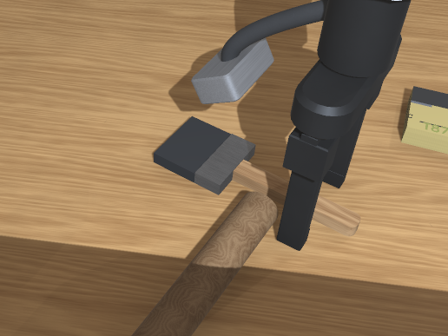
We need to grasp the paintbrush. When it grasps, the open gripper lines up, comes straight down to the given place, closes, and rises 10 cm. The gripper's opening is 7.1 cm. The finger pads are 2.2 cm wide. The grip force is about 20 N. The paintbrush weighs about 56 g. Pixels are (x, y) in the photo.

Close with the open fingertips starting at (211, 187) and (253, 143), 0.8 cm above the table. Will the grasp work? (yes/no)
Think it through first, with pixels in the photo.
Way in: clear.
The fingers overlap it by 0.5 cm from their tips.
Width at the pads: 6.4 cm
Once gripped, the pads press on it head-on.
Weight: about 56 g
Center of mass: (235, 168), 0.3 cm horizontally from the middle of where it's gripped
The pads can hold that.
Answer: yes
